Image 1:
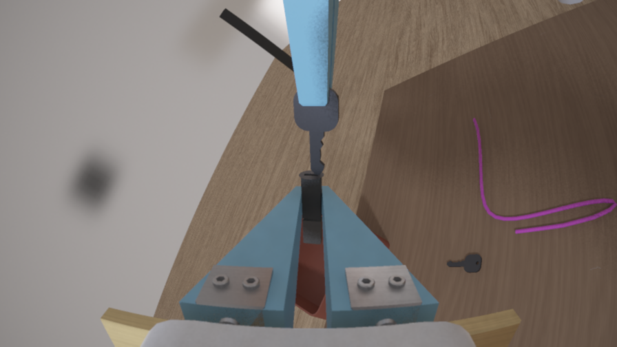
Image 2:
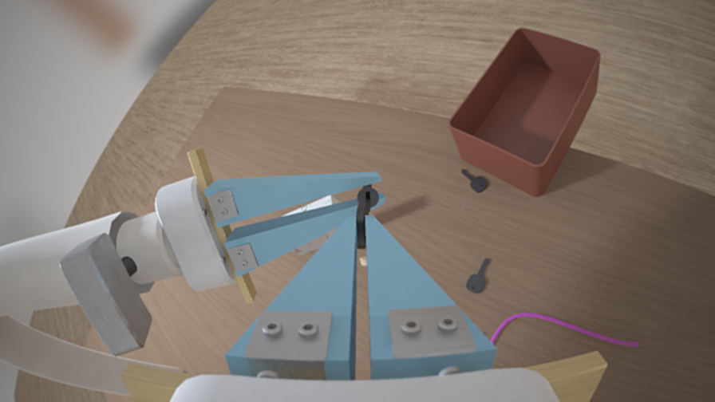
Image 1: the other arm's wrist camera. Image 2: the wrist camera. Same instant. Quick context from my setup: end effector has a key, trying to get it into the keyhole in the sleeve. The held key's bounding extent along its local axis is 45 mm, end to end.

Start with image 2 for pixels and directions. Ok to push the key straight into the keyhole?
Not yet. Tilt the key's back end 7° right, pivoting on its leading end. Move the key 3.5 mm closer to the camera. Then push it straight in.
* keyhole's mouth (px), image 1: (311, 174)
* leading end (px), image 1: (318, 173)
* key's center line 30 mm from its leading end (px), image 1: (316, 117)
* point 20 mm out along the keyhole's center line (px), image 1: (310, 137)
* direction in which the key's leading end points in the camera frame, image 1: [0.04, 0.89, 0.46]
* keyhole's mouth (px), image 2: (368, 197)
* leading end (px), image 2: (368, 203)
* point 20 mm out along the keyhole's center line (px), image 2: (368, 208)
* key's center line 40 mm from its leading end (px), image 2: (361, 229)
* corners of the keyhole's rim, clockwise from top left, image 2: (365, 191), (370, 191), (370, 203), (366, 203)
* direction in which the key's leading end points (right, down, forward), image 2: [0.12, -0.31, 0.94]
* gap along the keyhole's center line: 0.6 mm
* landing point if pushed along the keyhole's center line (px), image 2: (368, 203)
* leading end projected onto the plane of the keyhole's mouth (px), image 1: (318, 175)
